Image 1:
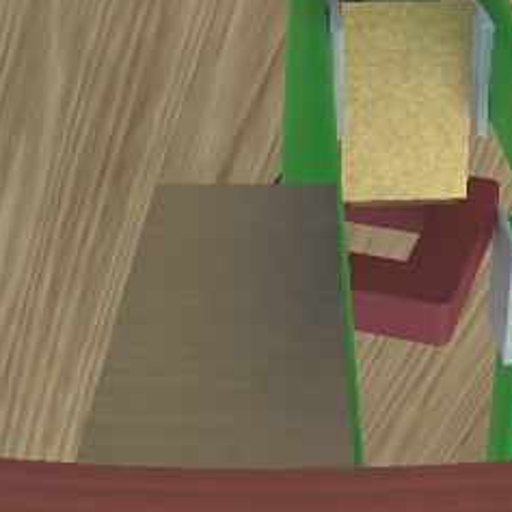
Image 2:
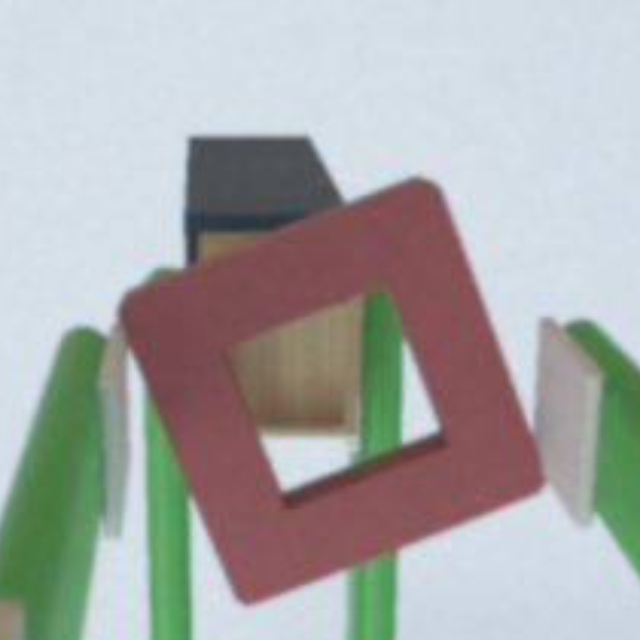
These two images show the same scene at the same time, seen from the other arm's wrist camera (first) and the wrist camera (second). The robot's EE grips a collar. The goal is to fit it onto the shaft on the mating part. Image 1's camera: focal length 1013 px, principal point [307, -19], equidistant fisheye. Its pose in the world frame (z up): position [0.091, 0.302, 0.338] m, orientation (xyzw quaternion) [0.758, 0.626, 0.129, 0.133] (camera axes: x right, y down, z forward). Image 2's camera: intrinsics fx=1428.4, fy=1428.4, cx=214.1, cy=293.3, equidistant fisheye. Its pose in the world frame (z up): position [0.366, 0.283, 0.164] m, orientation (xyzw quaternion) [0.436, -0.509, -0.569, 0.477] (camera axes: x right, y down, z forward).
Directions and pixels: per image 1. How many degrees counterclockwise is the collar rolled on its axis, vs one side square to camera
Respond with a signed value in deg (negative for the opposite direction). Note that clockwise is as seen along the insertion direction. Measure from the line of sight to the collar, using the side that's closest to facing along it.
18

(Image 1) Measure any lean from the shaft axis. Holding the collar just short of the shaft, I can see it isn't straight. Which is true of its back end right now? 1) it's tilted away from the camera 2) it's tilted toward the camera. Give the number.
1

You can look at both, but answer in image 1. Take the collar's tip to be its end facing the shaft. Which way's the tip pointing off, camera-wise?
Toward the camera.

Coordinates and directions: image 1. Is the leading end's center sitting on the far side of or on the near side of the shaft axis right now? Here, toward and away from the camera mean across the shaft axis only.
near side

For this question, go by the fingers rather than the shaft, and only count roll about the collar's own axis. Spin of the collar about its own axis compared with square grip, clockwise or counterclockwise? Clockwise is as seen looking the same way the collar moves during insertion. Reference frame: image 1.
counterclockwise

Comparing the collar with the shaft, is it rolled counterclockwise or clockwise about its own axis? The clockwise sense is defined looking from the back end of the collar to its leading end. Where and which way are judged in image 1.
counterclockwise
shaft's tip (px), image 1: [398, 184]
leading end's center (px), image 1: [364, 218]
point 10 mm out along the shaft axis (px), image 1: [397, 235]
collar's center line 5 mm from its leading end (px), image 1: [364, 241]
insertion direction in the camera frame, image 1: [-0.01, -0.97, -0.23]
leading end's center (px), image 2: [331, 384]
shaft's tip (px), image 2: [281, 367]
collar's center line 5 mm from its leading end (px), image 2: [334, 393]
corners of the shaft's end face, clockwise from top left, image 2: [216, 305], [346, 304], [344, 427], [217, 429]
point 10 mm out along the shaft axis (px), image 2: [285, 391]
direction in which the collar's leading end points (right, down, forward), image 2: [0.00, -0.14, 0.99]
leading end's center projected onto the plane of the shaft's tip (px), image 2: [326, 369]
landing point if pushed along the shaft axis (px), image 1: [365, 186]
